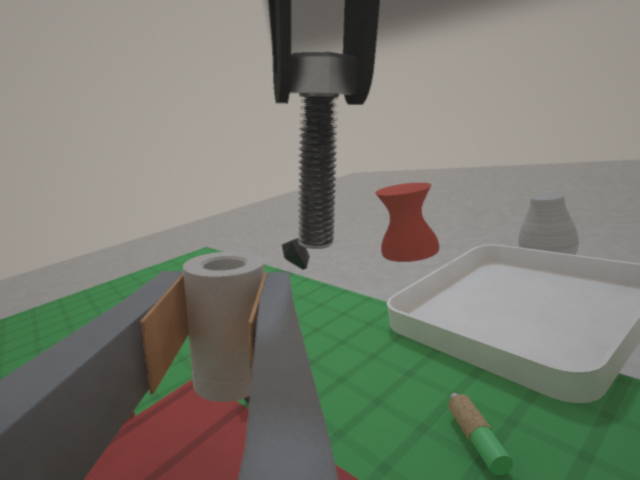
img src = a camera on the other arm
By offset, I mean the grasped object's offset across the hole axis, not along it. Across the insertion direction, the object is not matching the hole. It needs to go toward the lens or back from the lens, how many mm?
Toward the lens, 6.7 mm.
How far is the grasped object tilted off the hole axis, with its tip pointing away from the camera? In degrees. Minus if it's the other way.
6
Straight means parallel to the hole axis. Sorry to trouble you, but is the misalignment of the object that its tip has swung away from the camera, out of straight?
Yes
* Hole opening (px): (224, 262)
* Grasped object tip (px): (315, 242)
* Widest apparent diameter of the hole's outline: 42 px
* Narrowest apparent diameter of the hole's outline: 13 px
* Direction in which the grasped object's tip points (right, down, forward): [-0.02, 0.94, 0.34]
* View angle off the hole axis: 72°
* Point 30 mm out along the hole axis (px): (218, 162)
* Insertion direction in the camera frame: [0.00, 0.97, 0.24]
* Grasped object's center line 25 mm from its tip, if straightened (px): (316, 165)
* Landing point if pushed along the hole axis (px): (315, 253)
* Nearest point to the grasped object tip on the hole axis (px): (223, 251)
